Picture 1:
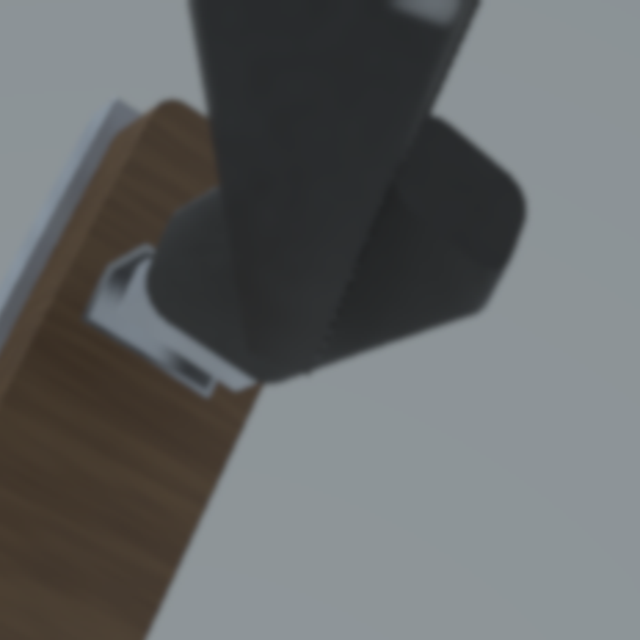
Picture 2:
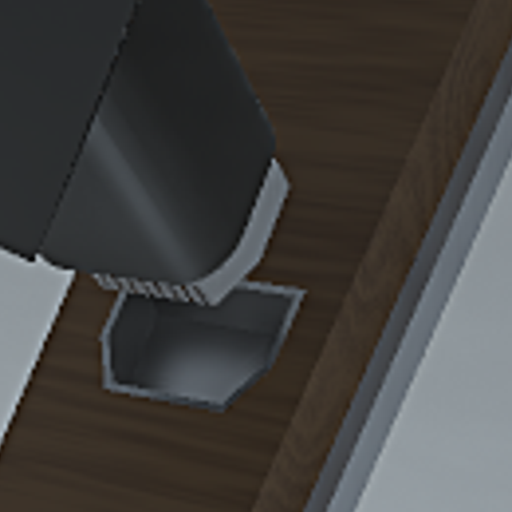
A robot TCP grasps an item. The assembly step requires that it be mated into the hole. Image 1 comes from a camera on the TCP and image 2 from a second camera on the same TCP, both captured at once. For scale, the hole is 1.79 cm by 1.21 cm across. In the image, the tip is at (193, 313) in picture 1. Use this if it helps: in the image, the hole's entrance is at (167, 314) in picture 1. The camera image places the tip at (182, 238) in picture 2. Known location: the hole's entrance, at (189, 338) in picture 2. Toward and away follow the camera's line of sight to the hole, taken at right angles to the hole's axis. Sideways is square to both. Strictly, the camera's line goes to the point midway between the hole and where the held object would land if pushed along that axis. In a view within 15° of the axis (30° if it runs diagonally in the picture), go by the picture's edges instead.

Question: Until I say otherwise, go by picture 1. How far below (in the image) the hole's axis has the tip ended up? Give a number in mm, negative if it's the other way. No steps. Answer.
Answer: +1.1

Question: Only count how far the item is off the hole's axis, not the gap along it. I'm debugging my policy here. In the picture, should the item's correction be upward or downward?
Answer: Upward

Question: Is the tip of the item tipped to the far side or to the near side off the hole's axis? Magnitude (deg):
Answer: Near side, 5°

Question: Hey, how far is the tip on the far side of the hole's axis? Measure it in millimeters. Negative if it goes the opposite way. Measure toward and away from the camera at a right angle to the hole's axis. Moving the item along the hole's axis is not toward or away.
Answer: -3.6

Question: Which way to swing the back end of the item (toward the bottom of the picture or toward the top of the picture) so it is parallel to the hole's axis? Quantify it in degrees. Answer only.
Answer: Down, 1°

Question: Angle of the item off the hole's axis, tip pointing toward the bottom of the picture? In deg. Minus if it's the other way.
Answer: +1

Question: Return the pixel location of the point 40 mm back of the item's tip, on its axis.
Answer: (409, 214)

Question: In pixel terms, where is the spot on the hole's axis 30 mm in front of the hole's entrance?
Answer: (291, 260)

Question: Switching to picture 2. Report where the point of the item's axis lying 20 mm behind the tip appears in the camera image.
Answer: (105, 120)

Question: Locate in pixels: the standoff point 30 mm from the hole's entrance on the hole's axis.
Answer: (99, 153)

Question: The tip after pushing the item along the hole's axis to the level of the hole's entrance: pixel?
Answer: (214, 308)

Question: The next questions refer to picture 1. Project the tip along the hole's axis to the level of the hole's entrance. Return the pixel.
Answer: (148, 332)

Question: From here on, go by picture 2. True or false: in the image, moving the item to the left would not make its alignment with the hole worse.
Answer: True

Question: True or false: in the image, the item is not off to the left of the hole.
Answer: True
